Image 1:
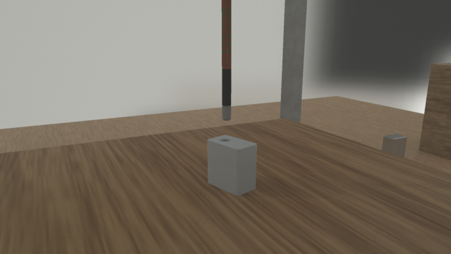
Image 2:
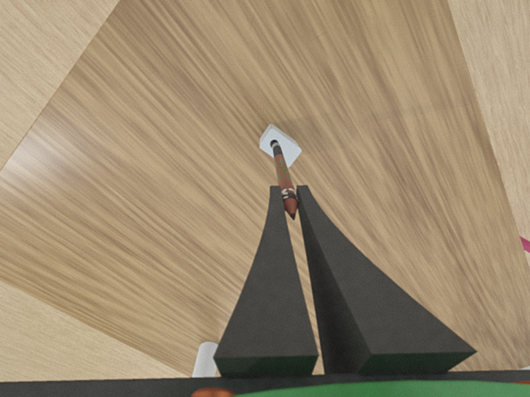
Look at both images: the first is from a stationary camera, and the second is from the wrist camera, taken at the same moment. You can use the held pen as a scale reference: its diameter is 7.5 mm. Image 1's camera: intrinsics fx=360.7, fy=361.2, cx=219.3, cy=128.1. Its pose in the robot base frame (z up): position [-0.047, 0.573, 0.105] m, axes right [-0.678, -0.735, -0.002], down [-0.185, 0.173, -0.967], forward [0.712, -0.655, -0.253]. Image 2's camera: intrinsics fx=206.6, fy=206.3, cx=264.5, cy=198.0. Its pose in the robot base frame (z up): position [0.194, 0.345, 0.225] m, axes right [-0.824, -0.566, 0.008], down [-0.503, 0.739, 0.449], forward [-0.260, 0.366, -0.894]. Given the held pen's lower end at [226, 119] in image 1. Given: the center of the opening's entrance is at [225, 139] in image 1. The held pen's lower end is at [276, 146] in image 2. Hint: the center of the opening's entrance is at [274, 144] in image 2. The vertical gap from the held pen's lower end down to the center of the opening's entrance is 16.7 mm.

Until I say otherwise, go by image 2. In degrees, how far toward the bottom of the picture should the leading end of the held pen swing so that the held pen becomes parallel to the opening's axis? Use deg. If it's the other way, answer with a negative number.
0
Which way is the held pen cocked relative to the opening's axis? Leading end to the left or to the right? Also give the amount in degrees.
0°
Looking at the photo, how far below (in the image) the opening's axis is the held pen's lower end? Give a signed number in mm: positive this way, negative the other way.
-1.3
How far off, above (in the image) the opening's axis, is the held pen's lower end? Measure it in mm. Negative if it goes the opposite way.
1.3
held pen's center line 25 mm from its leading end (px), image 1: [226, 89]
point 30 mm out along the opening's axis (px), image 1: [225, 104]
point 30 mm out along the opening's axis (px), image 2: [276, 151]
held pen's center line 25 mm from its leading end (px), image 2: [278, 153]
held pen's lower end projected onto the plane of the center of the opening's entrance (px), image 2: [275, 142]
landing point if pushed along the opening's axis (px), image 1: [226, 139]
